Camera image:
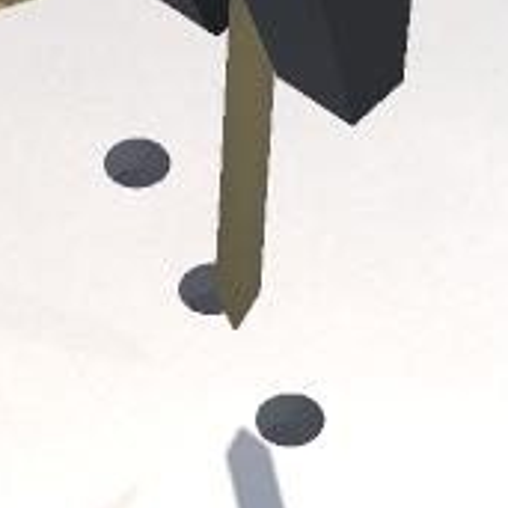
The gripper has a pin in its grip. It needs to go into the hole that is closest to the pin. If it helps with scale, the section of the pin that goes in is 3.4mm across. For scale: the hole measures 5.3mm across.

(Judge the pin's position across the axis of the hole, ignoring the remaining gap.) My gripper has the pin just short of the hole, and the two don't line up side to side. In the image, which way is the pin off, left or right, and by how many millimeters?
Left, 4.0 mm
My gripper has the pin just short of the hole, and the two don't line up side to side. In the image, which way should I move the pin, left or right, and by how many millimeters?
Right, 4.0 mm
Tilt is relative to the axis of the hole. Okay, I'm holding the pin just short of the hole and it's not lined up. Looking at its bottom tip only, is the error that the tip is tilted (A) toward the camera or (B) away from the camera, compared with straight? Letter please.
B
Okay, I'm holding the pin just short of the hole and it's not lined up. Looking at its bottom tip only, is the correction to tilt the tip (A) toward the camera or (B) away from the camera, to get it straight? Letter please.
A
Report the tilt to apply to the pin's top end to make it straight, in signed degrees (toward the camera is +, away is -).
-5°
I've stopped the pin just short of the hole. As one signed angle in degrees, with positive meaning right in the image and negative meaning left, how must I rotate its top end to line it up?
-3°
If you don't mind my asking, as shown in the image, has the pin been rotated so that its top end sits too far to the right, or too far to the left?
Its top end sits 3° too far to the right.
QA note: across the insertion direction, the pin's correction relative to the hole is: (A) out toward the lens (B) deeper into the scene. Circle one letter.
A
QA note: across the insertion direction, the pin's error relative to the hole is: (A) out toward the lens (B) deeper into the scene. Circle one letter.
B
